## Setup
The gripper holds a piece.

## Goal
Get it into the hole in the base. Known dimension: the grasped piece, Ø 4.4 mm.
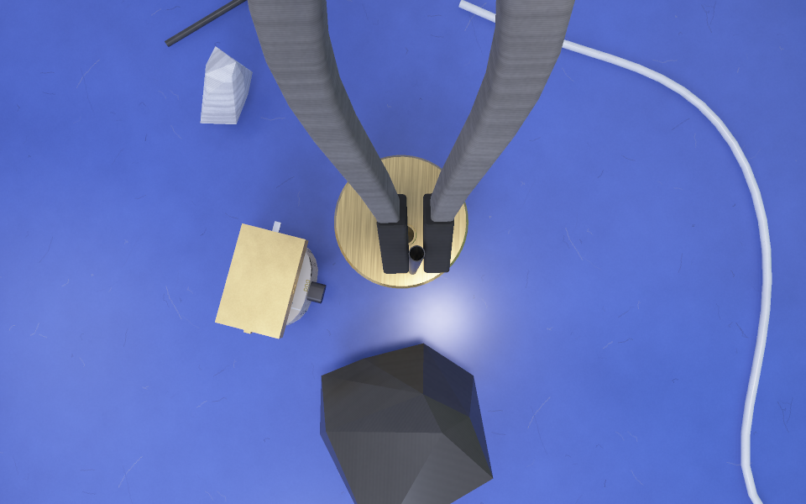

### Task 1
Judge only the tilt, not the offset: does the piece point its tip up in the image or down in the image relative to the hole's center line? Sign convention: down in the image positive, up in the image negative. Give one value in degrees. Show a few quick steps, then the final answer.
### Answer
Tip at (412, 270)
50 mm back along its center line: (413, 267)
If it were straight, that would be at (413, 267)
The difference has a component of 0.3 px down in the image
At about 2.2 px/mm, that's 0.3 / 2.2 = 0.1 mm
Its back end leans asin(0.1 / 50) = 0° that way
=> 0
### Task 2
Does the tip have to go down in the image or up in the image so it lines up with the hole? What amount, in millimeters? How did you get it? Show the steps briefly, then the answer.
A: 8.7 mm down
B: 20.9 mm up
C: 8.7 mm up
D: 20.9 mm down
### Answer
Tip at (412, 270), hole at (404, 234)
Gap along the axis ≈ 10.3 mm
Pushed straight in, it lands at (412, 271)
Its miss has a component of 36.5 px down in the image
Scale that way ≈ 1.75 px/mm
Offset = 36.5 / 1.75 = 20.9 mm
=> B
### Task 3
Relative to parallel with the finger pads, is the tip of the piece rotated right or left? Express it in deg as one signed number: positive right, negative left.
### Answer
-1
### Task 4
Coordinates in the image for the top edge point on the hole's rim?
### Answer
(404, 225)
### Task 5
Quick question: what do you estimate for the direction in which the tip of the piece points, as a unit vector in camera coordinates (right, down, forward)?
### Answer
[0.01, 0.07, 1.00]
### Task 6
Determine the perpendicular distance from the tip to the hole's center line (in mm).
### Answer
21.3 mm
